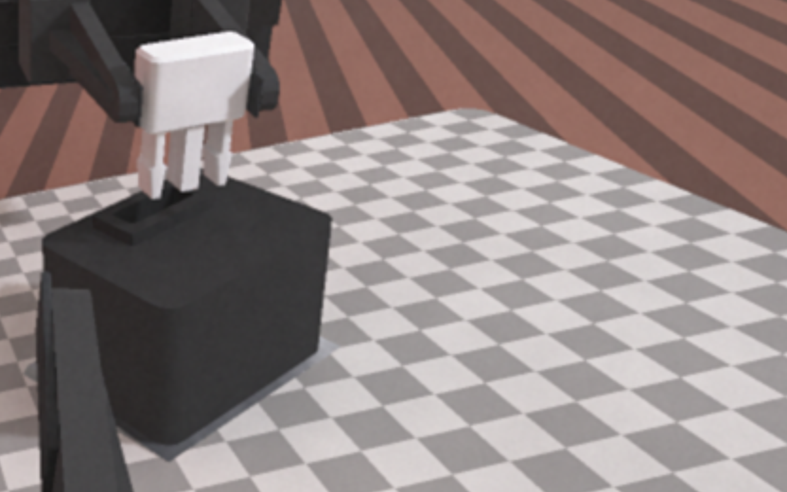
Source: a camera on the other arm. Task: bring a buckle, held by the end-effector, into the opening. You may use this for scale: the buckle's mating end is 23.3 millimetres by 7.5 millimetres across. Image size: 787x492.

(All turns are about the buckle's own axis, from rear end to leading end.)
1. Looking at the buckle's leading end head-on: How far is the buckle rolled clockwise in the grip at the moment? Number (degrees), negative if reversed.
12
